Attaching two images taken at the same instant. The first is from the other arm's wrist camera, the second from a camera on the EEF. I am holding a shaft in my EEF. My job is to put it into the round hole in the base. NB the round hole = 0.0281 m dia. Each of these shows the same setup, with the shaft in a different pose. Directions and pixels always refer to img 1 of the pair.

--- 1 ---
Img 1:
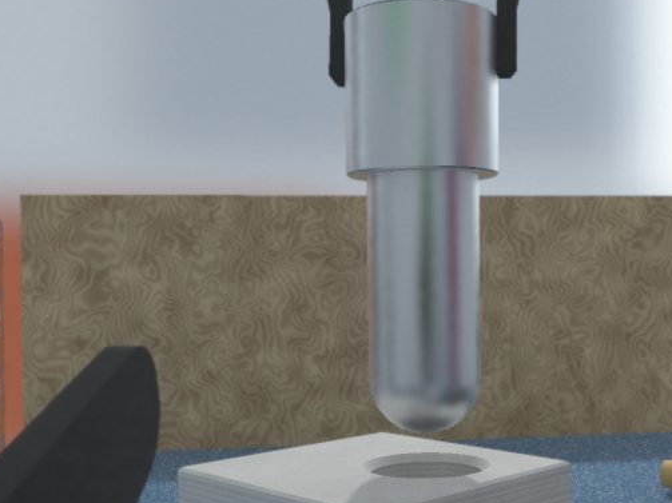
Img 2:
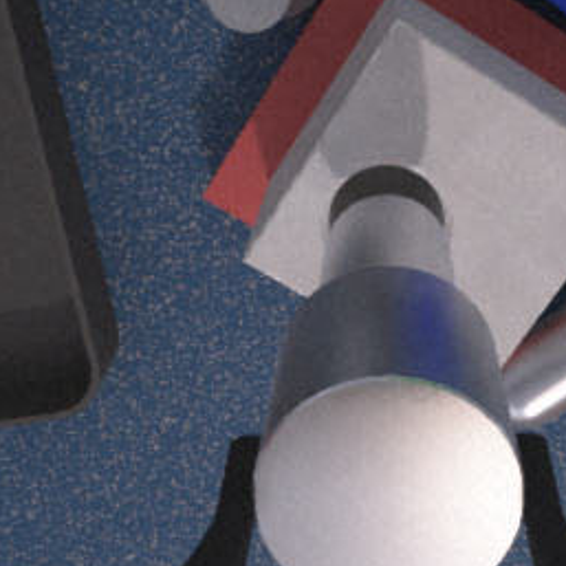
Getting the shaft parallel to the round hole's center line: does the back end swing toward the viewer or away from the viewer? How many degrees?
0°
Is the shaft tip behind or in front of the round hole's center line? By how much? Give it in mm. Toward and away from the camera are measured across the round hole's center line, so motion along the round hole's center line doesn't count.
0 mm
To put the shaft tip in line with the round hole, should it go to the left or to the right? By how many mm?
0 mm
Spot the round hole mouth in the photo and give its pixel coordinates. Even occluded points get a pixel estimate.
[426, 464]

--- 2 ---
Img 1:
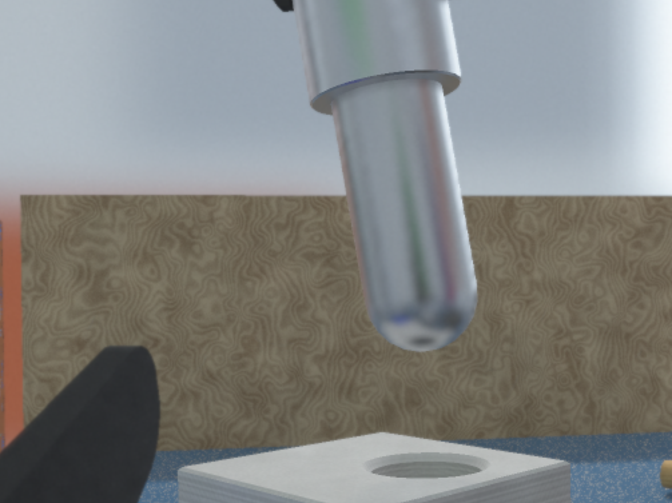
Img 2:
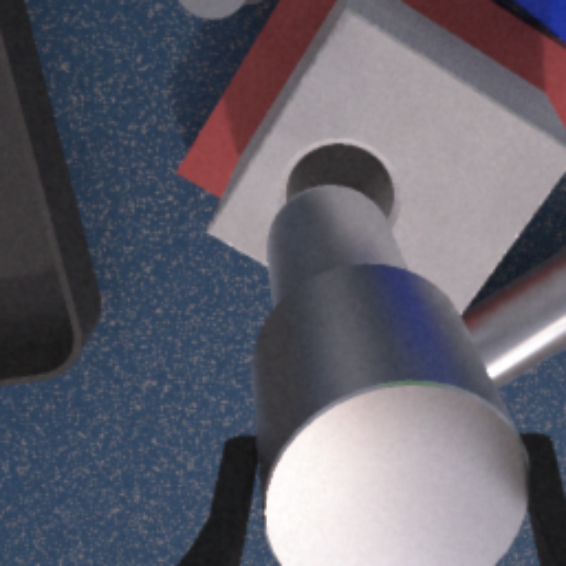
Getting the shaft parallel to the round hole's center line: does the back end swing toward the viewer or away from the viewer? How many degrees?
2° toward
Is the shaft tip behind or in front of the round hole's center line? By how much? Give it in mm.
4 mm in front
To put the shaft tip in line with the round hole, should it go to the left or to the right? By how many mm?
1 mm left
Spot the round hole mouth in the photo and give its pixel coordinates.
[426, 464]

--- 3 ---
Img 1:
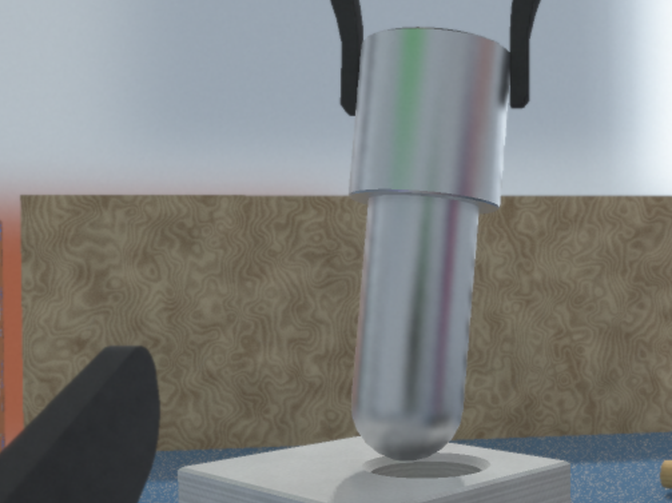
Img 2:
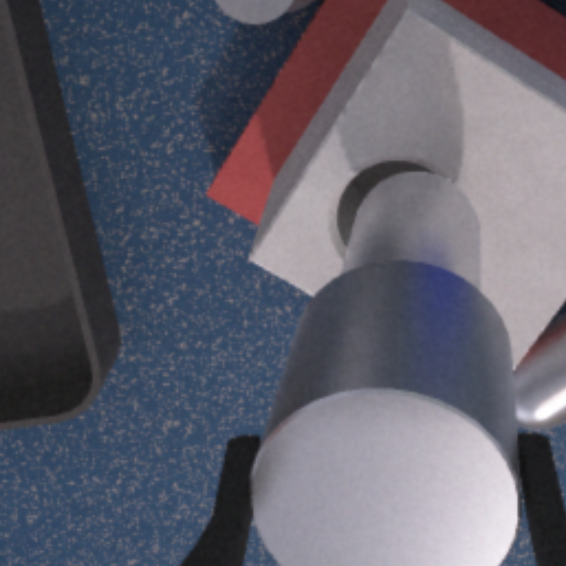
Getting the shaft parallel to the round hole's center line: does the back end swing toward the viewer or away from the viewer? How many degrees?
3° toward
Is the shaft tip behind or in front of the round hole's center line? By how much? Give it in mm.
2 mm in front
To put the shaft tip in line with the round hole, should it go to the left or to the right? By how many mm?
6 mm right
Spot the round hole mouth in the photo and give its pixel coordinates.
[426, 464]

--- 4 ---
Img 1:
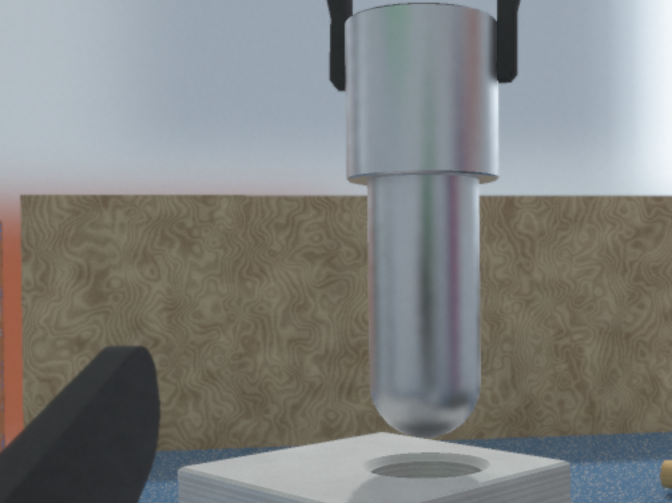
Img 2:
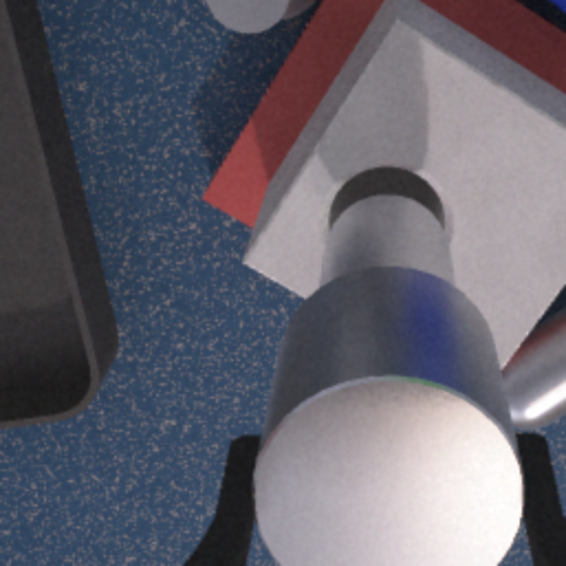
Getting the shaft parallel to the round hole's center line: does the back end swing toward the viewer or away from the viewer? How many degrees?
0°
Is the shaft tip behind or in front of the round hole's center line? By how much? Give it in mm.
0 mm
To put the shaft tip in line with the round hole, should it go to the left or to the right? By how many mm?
0 mm
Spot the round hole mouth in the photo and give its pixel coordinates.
[426, 464]
